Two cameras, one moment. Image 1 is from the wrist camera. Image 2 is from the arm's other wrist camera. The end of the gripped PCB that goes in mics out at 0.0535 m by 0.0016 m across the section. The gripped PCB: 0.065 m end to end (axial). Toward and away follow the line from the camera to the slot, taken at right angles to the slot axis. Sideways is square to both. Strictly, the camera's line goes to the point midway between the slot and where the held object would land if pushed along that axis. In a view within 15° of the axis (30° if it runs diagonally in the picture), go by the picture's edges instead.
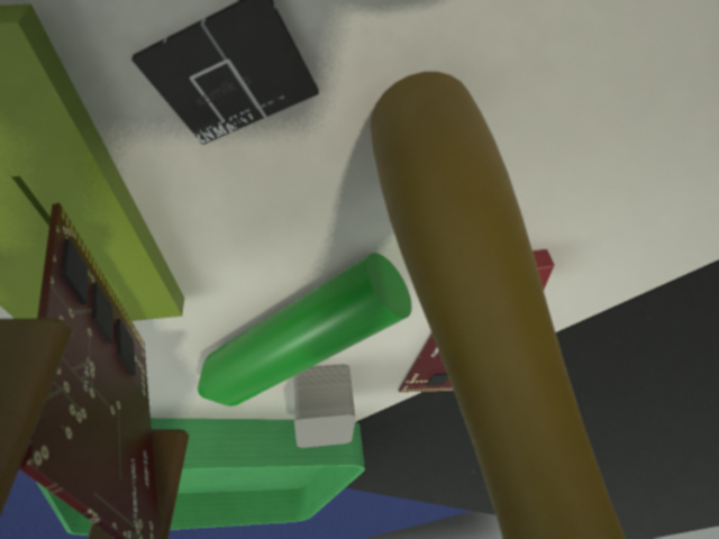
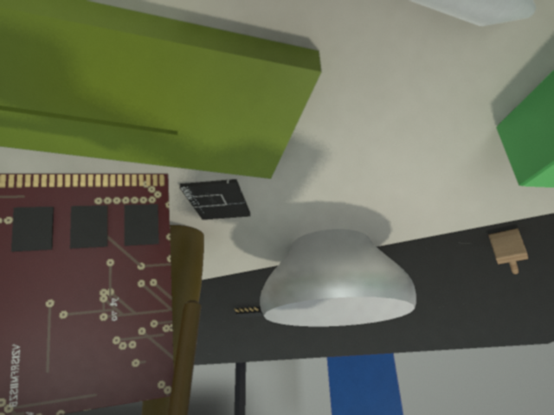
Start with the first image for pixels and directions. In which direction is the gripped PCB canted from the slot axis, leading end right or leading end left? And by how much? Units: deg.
9 degrees left
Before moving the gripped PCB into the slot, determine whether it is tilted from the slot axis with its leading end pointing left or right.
Left
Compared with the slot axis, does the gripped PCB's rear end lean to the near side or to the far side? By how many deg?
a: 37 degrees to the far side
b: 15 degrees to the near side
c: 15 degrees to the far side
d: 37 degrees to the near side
b
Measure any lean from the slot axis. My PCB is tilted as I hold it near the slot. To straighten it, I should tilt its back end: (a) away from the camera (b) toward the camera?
a
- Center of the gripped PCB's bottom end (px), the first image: [105, 283]
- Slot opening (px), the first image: [71, 250]
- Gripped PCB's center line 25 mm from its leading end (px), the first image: [105, 354]
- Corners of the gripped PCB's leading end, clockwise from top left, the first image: [53, 206], [61, 204], [143, 340], [138, 341]
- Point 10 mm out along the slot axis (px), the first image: [61, 278]
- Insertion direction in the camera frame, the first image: [-0.12, -0.78, 0.61]
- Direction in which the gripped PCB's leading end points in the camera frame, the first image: [-0.37, -0.65, 0.67]
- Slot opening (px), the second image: [79, 119]
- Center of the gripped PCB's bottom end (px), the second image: [73, 174]
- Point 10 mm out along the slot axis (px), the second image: [71, 147]
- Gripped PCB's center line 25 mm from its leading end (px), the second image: [71, 259]
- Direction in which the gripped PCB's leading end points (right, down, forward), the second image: [-0.08, -0.98, 0.19]
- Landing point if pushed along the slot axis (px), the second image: [82, 142]
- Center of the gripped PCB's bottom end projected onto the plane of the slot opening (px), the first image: [114, 250]
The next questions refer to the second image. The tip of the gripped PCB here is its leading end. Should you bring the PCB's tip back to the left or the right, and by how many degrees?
The right, 12°
